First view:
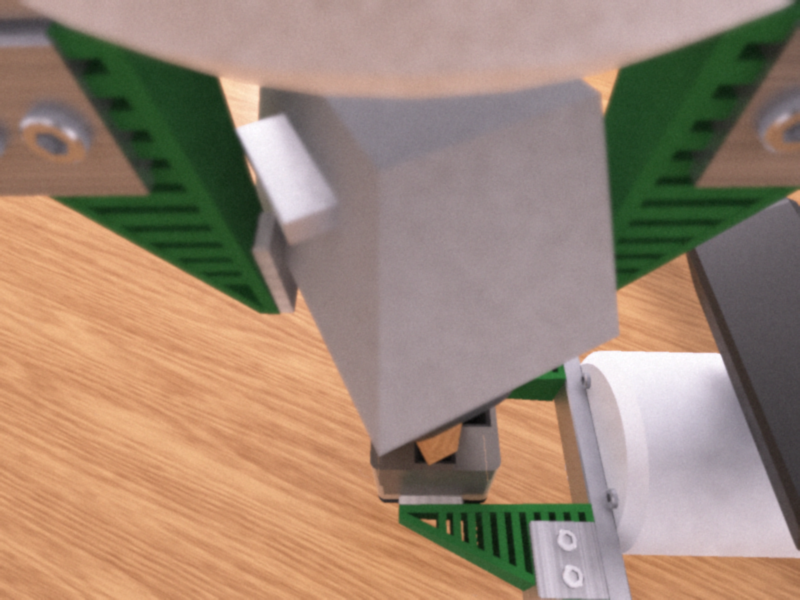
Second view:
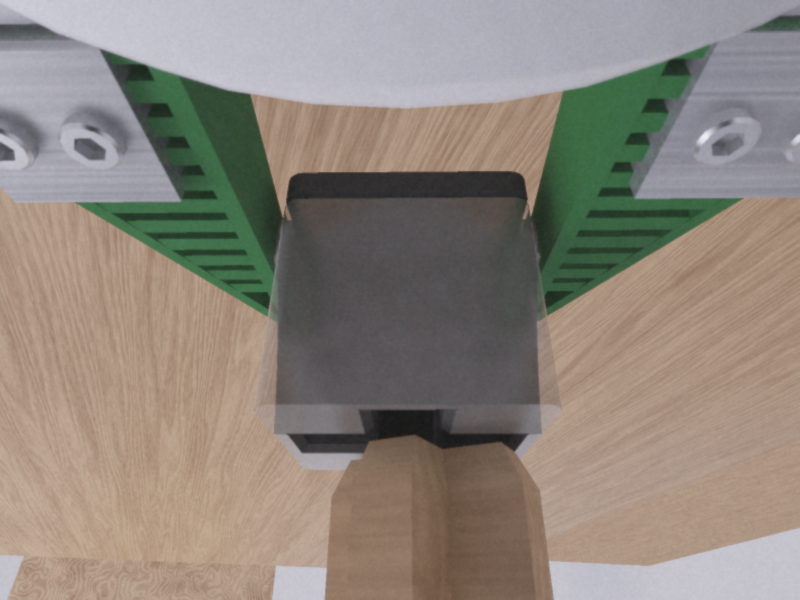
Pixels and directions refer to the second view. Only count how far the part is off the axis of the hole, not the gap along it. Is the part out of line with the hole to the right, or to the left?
right

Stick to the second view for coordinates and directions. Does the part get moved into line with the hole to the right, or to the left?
left

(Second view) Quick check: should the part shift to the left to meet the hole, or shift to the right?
It should shift to the left.

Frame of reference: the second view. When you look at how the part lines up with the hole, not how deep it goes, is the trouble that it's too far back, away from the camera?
Yes
